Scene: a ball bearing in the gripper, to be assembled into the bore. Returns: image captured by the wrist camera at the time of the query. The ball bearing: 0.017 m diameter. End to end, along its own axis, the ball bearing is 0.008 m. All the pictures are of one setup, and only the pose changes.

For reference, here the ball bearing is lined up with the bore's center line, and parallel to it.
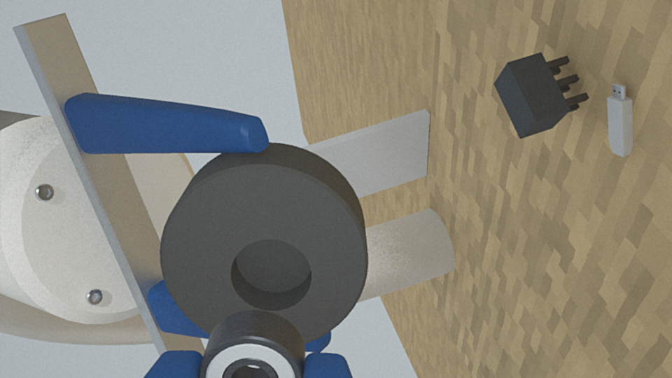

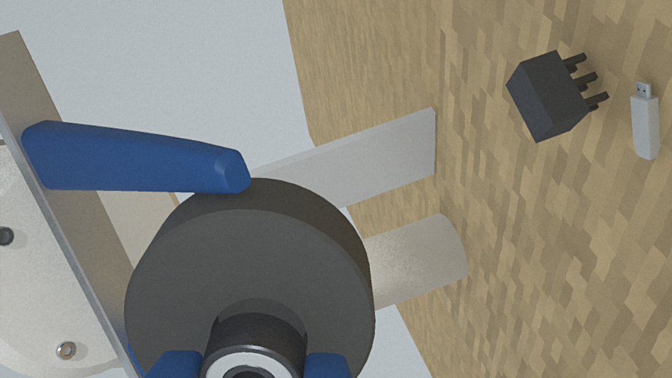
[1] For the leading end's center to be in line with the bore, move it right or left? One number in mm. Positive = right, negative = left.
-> 0
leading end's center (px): (257, 350)
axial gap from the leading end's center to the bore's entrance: 3 mm

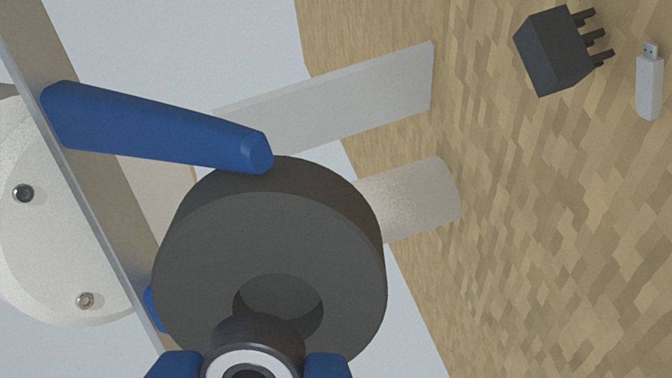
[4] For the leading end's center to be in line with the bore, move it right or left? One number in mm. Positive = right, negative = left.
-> 3
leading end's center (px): (257, 350)
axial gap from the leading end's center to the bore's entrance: 11 mm

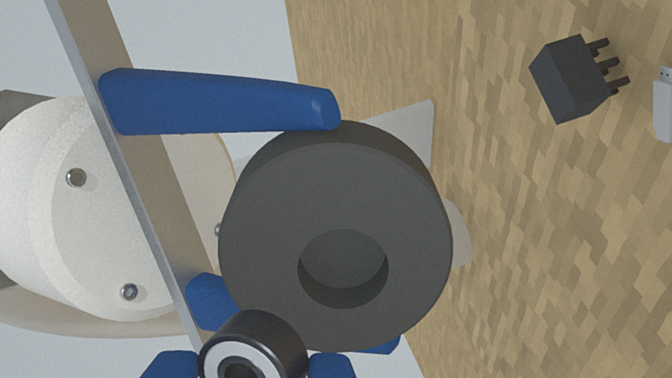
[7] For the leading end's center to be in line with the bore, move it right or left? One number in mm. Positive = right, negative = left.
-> 13
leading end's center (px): (263, 353)
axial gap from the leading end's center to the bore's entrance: 14 mm

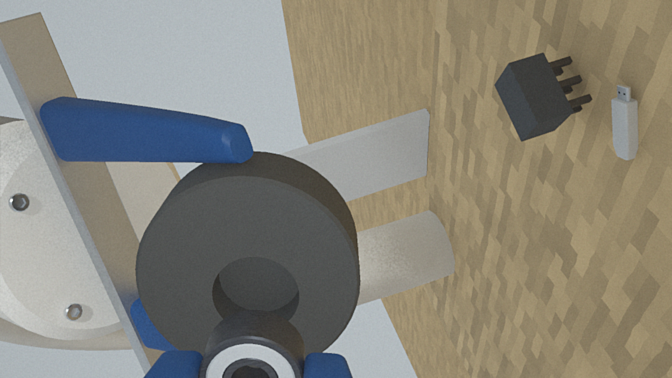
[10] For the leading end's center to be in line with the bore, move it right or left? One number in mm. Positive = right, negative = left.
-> -2
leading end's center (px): (256, 352)
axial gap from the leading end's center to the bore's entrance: 17 mm

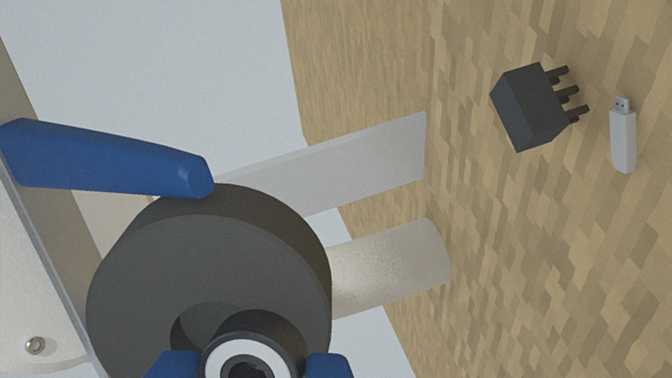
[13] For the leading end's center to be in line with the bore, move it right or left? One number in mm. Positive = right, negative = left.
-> -8
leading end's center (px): (260, 353)
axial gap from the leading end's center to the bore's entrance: 5 mm

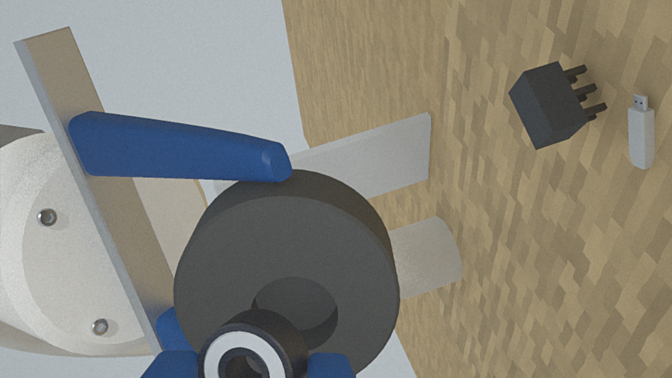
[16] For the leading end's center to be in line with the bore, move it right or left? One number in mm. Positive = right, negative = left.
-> 5
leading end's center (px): (262, 356)
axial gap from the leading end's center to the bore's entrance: 15 mm

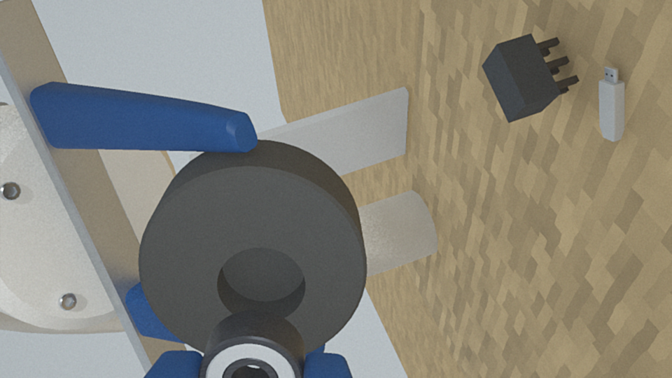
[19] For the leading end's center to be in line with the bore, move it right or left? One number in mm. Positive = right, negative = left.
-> -1
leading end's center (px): (256, 352)
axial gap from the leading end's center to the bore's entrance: 17 mm
